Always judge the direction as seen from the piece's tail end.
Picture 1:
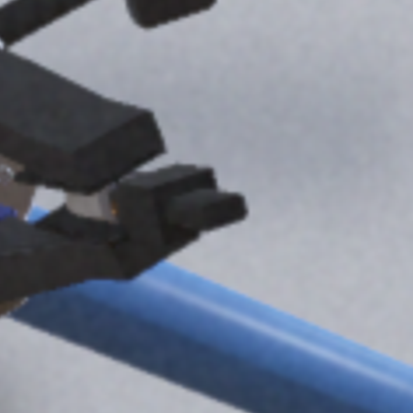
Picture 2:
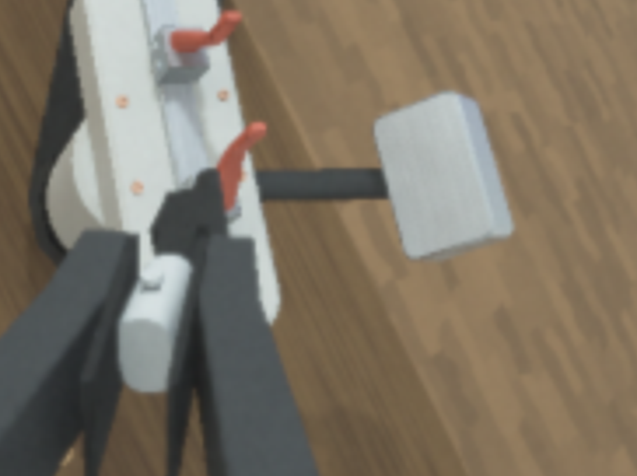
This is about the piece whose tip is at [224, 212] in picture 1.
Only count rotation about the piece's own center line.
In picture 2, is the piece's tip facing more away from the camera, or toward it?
away
